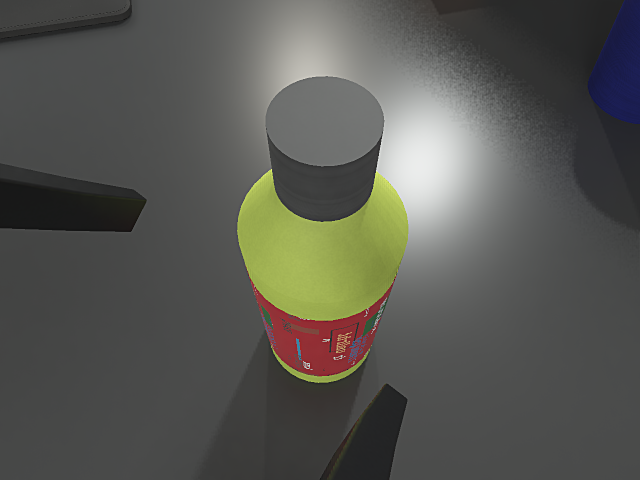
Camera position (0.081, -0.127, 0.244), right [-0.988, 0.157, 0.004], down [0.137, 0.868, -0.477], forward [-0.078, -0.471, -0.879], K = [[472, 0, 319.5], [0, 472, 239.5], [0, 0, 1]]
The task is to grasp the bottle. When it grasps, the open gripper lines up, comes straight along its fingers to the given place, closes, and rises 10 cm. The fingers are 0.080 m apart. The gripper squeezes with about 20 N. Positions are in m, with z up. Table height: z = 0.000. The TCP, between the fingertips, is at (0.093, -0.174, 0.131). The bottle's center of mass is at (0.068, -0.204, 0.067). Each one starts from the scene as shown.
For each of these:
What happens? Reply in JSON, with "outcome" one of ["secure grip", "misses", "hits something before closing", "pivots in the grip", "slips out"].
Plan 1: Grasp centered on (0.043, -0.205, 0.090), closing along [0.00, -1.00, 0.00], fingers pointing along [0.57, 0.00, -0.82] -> {"outcome": "slips out"}
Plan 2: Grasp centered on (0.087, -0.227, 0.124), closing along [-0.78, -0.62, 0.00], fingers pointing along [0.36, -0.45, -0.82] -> {"outcome": "secure grip"}
